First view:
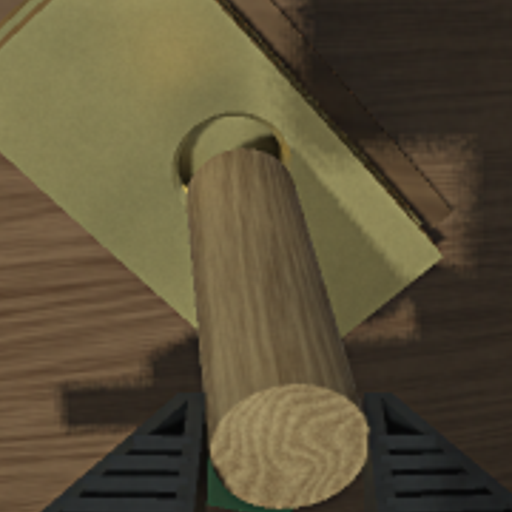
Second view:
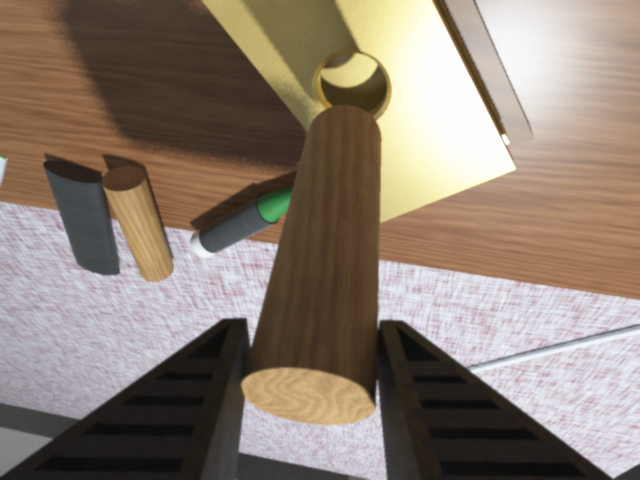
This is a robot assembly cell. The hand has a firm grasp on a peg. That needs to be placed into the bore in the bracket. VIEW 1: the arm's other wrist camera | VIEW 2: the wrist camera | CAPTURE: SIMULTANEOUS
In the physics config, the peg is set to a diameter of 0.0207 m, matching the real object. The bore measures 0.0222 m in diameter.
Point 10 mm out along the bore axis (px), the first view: (239, 189)
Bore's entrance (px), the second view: (351, 91)
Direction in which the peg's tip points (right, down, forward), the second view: [0.13, -0.72, 0.68]
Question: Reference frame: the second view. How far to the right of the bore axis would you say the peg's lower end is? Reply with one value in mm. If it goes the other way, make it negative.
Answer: 2.1
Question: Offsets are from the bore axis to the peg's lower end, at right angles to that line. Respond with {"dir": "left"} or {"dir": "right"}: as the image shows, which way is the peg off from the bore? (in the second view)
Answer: {"dir": "right"}
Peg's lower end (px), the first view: (241, 199)
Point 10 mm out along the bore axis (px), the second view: (346, 107)
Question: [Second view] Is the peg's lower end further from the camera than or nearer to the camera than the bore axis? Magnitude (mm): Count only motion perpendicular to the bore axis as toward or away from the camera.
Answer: 3.3 mm further
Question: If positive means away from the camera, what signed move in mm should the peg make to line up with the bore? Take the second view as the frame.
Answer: -3.3 mm
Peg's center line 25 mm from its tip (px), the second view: (336, 197)
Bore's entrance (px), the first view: (232, 168)
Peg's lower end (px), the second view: (344, 139)
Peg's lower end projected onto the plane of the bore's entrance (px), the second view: (354, 103)
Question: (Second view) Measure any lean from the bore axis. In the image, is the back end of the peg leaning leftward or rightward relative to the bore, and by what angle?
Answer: Rightward, 4°
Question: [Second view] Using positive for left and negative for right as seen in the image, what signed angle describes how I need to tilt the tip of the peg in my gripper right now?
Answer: -4°
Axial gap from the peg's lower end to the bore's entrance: 21.6 mm
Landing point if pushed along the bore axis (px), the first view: (224, 153)
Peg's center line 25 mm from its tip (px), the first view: (254, 265)
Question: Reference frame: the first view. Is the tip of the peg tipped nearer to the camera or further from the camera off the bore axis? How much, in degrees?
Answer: 1 deg further
